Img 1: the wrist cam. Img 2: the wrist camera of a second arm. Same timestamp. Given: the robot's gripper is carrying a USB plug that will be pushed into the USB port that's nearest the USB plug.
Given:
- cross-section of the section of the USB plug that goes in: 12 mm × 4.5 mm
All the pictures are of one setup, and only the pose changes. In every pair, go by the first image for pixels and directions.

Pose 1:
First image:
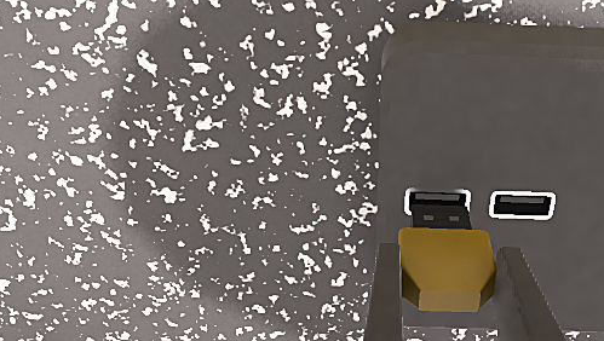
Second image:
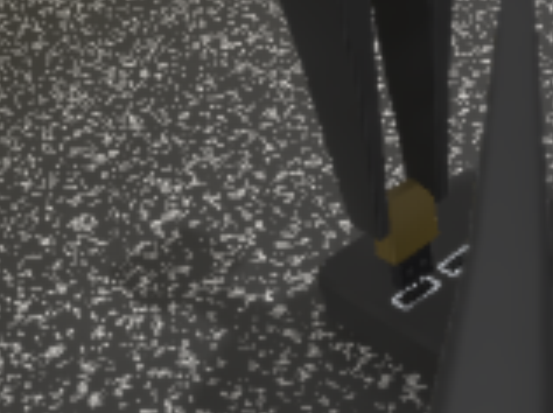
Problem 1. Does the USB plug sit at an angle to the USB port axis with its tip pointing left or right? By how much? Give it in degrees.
0°

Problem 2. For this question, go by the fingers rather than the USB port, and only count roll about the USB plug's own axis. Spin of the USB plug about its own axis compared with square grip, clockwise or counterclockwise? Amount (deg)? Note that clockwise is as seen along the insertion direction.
0°

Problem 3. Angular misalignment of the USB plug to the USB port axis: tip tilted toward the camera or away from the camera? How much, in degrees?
0°
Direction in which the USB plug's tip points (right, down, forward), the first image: [-0.01, -0.56, 0.83]

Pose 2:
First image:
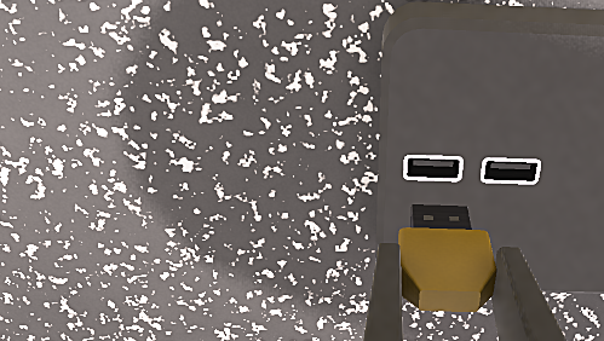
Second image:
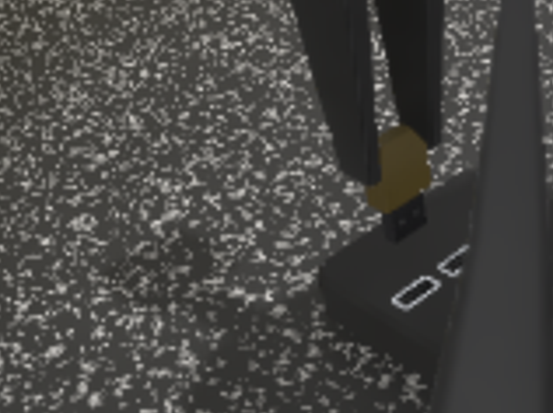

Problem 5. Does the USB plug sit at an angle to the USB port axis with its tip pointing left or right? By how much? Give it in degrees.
0°

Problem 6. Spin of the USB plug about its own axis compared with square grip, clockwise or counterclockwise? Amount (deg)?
0°

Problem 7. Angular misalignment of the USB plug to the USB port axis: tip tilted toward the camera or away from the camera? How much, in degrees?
0°
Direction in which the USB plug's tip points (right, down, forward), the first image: [-0.01, -0.56, 0.83]

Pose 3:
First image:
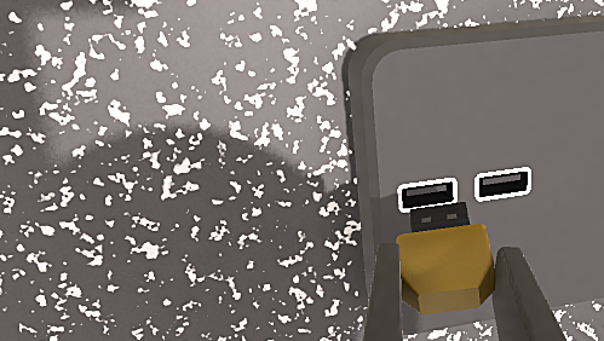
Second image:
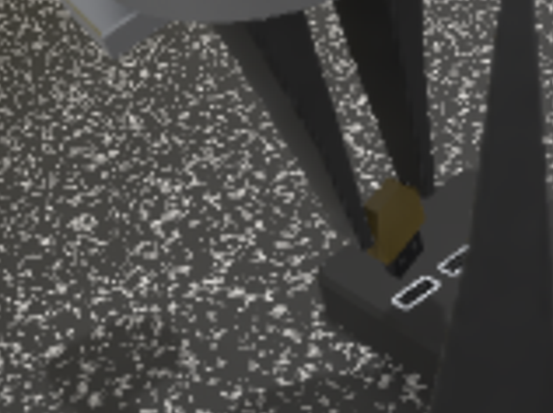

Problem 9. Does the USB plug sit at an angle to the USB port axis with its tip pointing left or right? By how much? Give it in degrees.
15° right

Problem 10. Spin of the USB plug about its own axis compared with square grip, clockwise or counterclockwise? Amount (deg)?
11° counterclockwise

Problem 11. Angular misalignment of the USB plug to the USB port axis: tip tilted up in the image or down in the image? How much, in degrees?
11° up
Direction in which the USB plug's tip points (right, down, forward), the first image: [-0.01, -0.56, 0.83]

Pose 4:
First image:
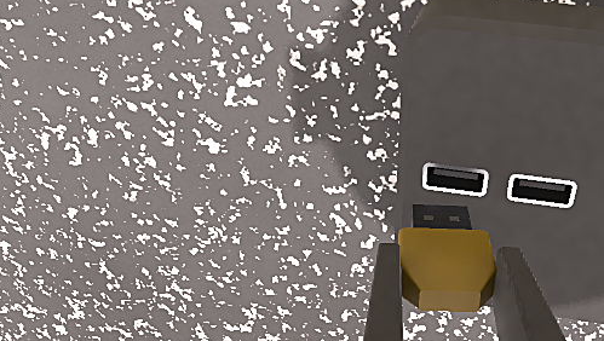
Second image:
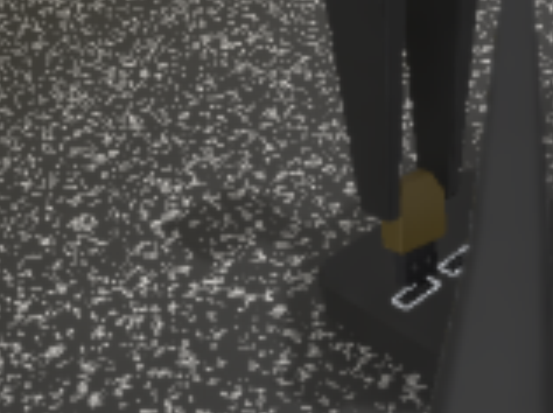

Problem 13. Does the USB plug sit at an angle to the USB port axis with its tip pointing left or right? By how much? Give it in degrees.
10° left

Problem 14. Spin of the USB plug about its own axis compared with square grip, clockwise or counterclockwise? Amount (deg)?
0°

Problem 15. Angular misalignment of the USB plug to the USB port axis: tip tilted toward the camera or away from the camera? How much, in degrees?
6° away
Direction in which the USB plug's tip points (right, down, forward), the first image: [-0.01, -0.56, 0.83]
